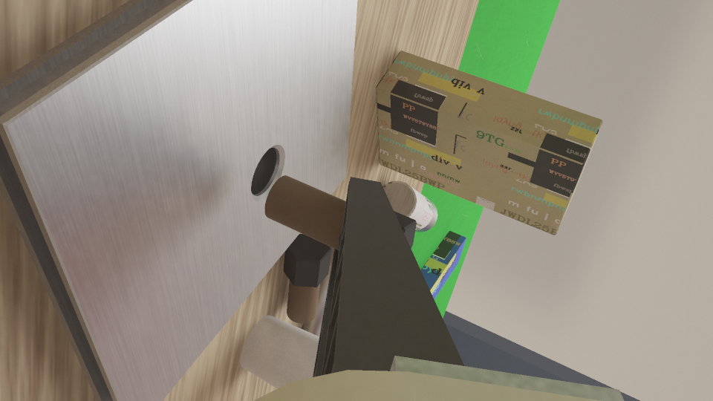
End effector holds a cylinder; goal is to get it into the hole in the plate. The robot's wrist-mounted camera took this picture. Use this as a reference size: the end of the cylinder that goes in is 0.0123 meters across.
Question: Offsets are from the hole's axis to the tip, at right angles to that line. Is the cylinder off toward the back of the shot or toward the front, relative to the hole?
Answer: Toward the front

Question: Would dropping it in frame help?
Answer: No
